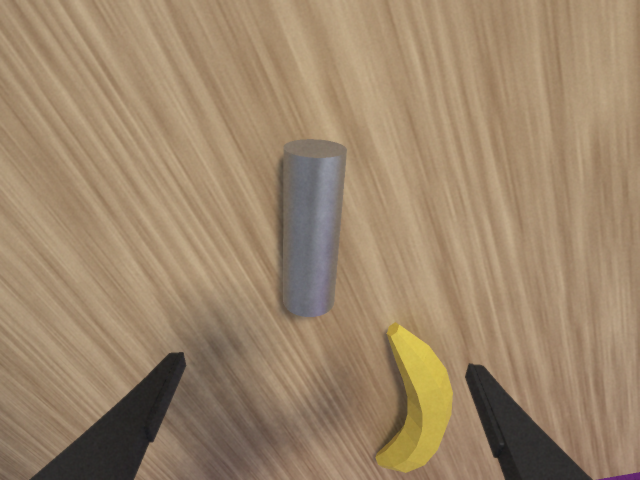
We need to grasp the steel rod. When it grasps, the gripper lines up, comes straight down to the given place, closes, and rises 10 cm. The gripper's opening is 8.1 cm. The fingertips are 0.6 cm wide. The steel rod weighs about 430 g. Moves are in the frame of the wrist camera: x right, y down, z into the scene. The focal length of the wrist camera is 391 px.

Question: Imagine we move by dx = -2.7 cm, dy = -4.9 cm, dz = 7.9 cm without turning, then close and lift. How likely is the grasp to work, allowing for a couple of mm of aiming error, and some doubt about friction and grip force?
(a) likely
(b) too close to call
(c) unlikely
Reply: a
